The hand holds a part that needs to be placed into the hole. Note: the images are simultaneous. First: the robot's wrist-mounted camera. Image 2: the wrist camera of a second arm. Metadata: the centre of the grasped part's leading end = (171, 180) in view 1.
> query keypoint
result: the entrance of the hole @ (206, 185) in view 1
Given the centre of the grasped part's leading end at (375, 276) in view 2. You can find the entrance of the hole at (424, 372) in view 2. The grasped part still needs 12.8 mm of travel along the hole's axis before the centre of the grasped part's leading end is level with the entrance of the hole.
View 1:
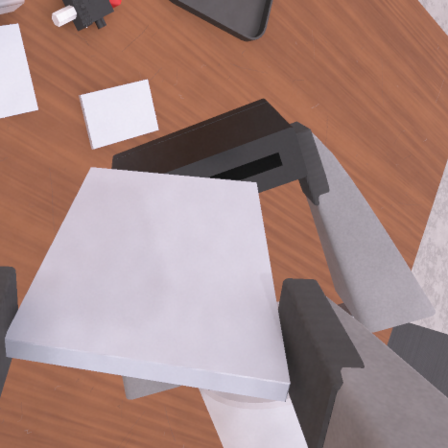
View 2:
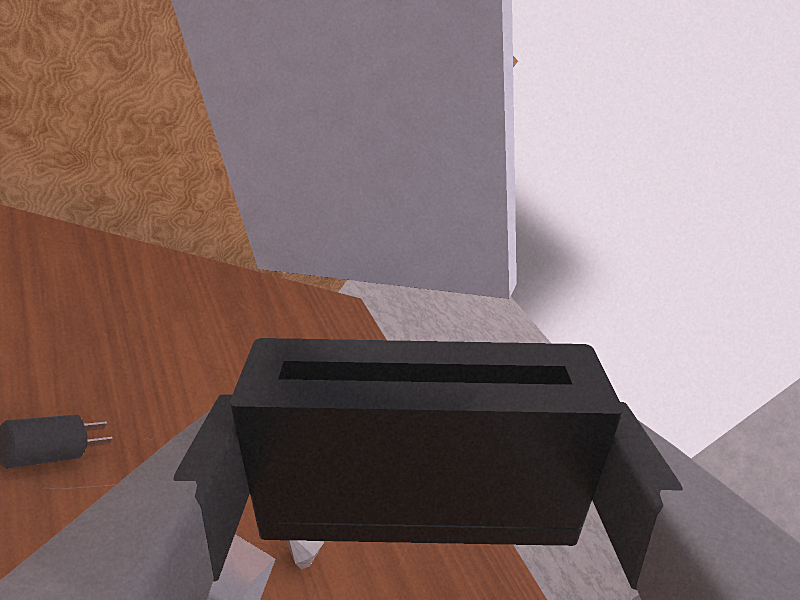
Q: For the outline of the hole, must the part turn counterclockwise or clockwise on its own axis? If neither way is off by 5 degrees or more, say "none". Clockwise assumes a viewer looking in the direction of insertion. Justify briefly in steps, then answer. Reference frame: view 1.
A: Across its leading end, its midline runs from (91, 173) to (255, 188)
Matched to the hole, that would run from (97, 202) to (252, 157)
So it's rolled about 24° clockwise
Answer: Counterclockwise
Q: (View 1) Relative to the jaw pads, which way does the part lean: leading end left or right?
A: Right
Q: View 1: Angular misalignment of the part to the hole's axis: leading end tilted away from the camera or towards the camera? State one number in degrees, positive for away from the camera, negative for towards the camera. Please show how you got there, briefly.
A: Leading end at (171, 180)
50 mm back along its center line: (153, 283)
If it were straight, that would be at (187, 274)
The difference has a component of 3.2 px away from the camera
At about 3.88 px/mm, that's 3.2 / 3.88 = 0.8 mm
Its rear end leans asin(0.8 / 50) = 1° that way, so its leading end points towards the camera
Answer: -1
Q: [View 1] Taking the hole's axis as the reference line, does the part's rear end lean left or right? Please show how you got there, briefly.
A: Leading end at (171, 180)
50 mm back along its center line: (153, 283)
If it were straight, that would be at (187, 274)
The difference has a component of 34.6 px left
At about 4.57 px/mm, that's 34.6 / 4.57 = 7.6 mm
Its rear end leans asin(7.6 / 50) = 9° that way, so its leading end points right
Answer: Left
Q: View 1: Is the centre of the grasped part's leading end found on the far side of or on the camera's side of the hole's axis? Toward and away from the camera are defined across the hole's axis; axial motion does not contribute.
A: Camera's side
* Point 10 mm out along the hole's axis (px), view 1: (210, 198)
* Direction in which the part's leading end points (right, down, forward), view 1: [0.19, -0.43, 0.88]
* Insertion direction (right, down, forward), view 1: [0.05, -0.38, 0.92]
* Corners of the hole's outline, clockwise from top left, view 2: (283, 360), (565, 366), (572, 384), (278, 379)
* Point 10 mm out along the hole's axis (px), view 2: (427, 326)
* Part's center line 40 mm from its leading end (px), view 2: (329, 31)
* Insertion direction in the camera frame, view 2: [-0.01, 0.84, 0.55]
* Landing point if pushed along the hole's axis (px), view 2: (375, 333)
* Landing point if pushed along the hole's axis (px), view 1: (168, 165)
